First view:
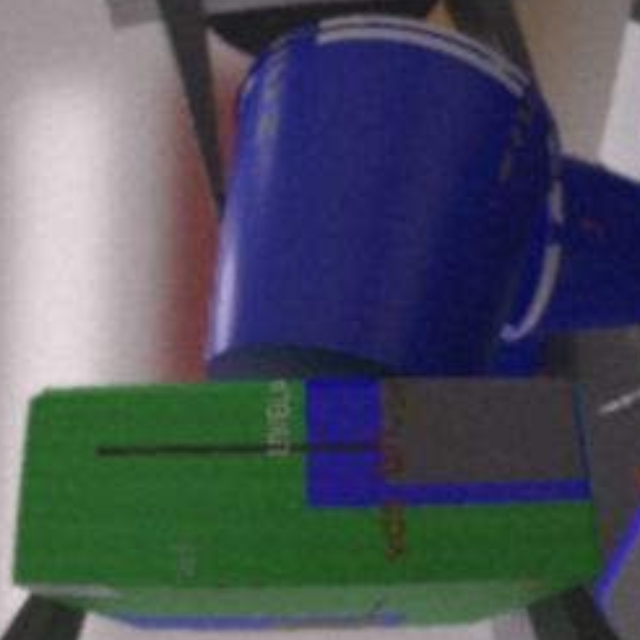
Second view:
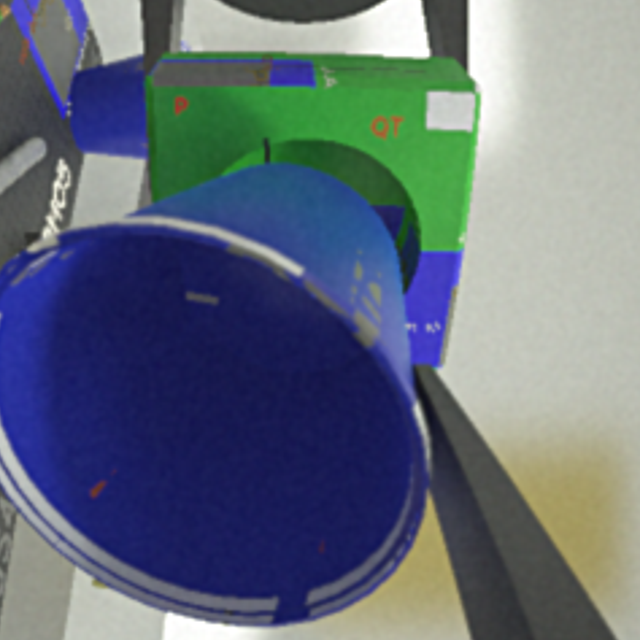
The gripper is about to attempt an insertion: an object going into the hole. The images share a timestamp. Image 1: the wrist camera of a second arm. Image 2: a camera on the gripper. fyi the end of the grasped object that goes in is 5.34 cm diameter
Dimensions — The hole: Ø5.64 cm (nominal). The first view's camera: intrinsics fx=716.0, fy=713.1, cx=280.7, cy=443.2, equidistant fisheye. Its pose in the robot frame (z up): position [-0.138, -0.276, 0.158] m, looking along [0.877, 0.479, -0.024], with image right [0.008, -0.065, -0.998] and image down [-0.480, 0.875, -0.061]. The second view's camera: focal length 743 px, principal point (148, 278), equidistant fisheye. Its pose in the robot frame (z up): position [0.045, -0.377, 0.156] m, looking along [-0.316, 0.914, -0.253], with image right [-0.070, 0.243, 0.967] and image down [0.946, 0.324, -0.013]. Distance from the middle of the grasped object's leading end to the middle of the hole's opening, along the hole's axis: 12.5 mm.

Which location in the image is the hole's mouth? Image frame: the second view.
(307, 249)
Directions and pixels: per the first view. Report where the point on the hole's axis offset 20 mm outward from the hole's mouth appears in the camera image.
(306, 370)
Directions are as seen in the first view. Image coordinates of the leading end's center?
(335, 406)
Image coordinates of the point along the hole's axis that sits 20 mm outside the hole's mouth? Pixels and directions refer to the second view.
(310, 289)
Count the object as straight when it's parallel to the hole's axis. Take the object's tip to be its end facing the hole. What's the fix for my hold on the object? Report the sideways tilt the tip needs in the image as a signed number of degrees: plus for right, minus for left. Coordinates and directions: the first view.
14°
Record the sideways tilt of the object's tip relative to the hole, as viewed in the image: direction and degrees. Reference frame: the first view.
Left, 14°
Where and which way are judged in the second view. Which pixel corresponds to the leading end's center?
(285, 275)
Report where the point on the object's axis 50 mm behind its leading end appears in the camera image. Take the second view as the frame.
(212, 395)
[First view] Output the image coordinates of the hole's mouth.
(308, 466)
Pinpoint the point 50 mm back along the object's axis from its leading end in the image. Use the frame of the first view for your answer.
(382, 204)
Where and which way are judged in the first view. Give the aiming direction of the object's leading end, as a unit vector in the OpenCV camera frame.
[-0.24, 0.93, -0.27]
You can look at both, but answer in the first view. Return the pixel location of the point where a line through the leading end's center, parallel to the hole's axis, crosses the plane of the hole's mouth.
(337, 466)
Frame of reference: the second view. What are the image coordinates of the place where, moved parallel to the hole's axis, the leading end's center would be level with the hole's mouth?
(285, 250)
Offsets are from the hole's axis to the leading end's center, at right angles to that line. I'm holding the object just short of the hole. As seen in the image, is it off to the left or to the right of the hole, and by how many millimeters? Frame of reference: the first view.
To the right, 5.5 mm
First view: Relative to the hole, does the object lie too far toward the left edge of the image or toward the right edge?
It lies too far toward the right edge.
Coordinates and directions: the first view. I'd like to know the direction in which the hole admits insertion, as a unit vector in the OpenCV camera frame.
[0.01, 0.95, -0.32]
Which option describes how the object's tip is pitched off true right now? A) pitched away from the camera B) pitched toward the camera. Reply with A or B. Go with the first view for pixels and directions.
A
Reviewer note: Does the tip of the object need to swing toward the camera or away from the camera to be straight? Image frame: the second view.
The tip needs to swing 3° toward the camera.
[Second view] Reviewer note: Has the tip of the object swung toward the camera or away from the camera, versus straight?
The tip has swung 3° away from the camera.
